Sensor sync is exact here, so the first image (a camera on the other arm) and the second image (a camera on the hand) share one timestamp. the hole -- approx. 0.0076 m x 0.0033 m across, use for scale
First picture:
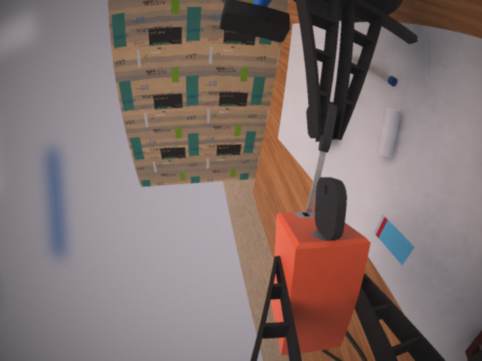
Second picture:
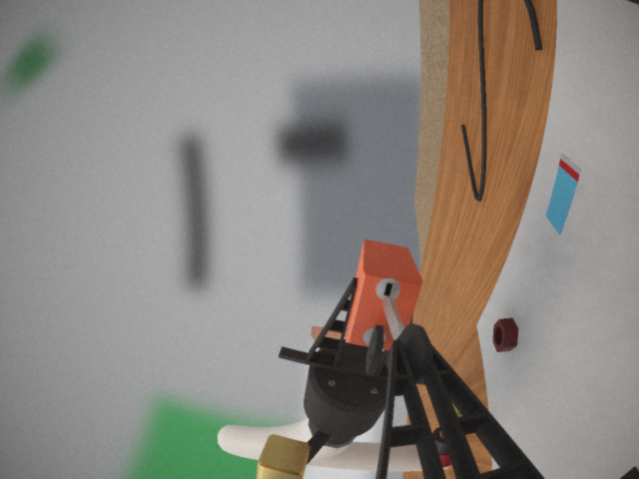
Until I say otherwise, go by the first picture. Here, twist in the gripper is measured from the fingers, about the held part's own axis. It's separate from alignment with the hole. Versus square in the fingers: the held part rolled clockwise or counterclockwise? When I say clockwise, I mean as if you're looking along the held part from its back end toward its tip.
Clockwise
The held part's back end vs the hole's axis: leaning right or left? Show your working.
Tip at [308, 212]
50 mm back along its center line: [329, 118]
If it were straight, that would be at [310, 116]
The difference has a component of 18.5 px right
At about 1.94 px/mm, that's 18.5 / 1.94 = 9.5 mm
Its back end leans asin(9.5 / 50) = 11° that way, so its tip points left
Answer: Right
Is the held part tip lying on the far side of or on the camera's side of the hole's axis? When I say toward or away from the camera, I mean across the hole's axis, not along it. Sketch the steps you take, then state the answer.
The first picture: tip at [308, 212], hole at [305, 214]
The second picture: tip at [386, 297], hole at [388, 289]
Let g be the gap along the axis, d the offset away from the first picture's camera, and s the offset to the right in the first picture
s ≈ 1.2 mm
In the first picture it looks 1.2 mm out along the axis: 0.96 g + 0.27 d = 1.2
In the second picture it looks 4.2 mm out along the axis: 0.42 g - 0.7 d + 0.58 s = 4.2
Solving: g = 2.3 mm, d = -3.6 mm
Answer: Camera's side
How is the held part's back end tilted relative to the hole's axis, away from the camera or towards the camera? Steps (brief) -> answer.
If it were straight, the held part would be seen about 75° from end-on
It's seen about 73° from end-on
Its back end leans 75 - 73 = 2° towards the camera, so its tip points away from the camera
Answer: Towards
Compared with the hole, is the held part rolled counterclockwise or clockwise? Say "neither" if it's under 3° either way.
Clockwise
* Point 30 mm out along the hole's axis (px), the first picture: [308, 159]
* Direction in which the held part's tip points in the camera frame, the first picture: [-0.17, 0.96, 0.21]
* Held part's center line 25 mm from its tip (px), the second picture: [397, 327]
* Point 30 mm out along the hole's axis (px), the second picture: [392, 318]
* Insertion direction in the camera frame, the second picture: [0.16, -0.26, 0.95]
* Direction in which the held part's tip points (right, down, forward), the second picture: [0.00, -0.37, 0.93]
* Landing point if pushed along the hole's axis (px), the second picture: [386, 295]
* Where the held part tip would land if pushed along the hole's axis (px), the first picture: [307, 216]
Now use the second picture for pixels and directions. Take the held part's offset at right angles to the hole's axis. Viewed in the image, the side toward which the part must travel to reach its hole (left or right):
Right
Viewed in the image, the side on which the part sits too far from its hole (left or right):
Left
